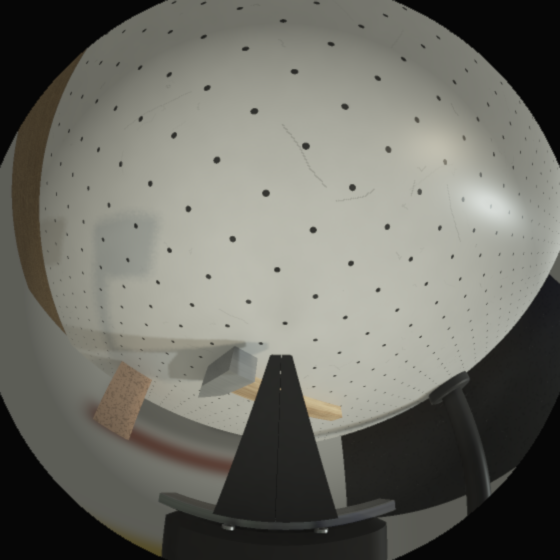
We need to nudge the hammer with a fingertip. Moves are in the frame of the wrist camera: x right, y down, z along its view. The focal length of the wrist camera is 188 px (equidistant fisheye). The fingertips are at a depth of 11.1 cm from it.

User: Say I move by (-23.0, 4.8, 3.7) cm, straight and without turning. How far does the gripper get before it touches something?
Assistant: About 2.7 cm

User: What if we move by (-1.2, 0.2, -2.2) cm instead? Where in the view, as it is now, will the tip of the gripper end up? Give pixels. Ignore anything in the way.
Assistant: (259, 376)

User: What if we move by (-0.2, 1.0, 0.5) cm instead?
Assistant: (278, 367)
